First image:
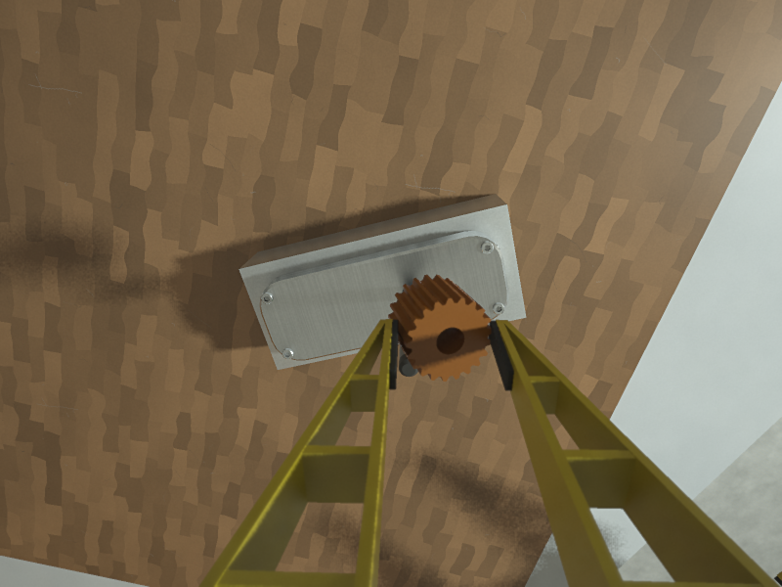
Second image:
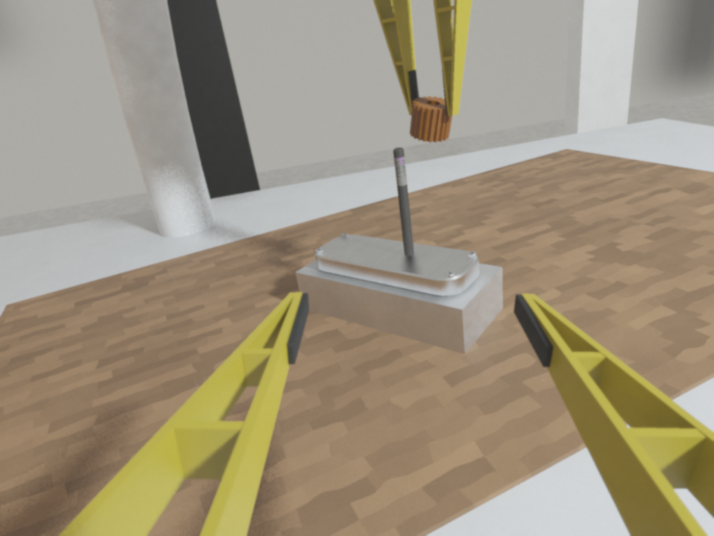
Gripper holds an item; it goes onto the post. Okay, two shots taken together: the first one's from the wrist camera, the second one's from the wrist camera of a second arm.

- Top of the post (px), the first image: (408, 369)
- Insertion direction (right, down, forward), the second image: [0.14, 0.90, 0.42]
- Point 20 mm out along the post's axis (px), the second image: (394, 108)
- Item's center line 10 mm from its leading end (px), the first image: (440, 328)
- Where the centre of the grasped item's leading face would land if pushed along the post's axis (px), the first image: (426, 308)
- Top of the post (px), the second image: (398, 148)
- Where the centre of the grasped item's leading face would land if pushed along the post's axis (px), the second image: (429, 140)
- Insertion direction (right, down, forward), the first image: [0.04, -0.36, 0.93]
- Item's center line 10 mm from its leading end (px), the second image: (431, 116)

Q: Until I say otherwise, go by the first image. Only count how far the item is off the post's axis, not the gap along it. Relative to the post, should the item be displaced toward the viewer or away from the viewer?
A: Away from the viewer

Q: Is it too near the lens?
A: Yes
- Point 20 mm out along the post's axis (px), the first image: (408, 412)

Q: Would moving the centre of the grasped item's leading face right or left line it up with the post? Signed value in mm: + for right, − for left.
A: -5.5

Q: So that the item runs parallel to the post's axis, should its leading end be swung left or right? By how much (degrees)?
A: 16° right

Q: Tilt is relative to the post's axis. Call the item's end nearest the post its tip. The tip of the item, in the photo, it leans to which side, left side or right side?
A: left
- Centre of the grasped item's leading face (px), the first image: (427, 312)
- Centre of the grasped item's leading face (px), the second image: (429, 134)
